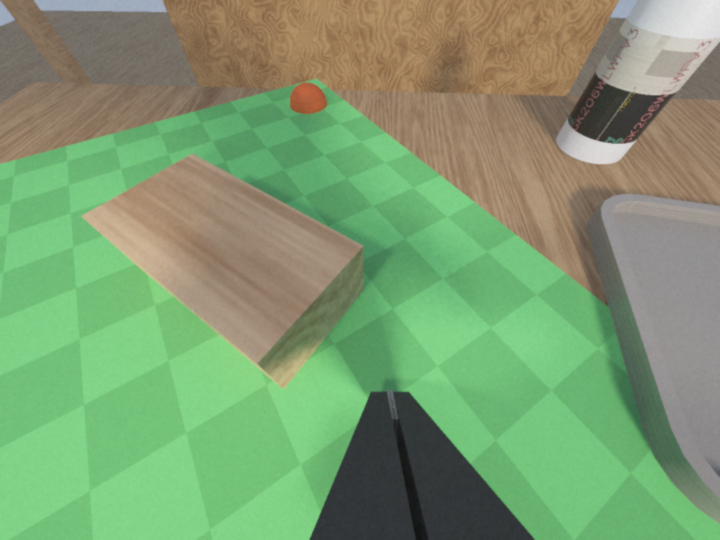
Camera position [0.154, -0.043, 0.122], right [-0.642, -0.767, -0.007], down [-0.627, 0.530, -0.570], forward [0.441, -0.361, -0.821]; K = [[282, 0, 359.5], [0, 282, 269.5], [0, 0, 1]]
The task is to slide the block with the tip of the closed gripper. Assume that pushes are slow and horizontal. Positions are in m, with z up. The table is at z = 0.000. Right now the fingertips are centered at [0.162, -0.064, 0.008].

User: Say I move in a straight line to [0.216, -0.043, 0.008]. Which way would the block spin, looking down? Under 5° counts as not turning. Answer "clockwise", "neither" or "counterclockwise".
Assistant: clockwise
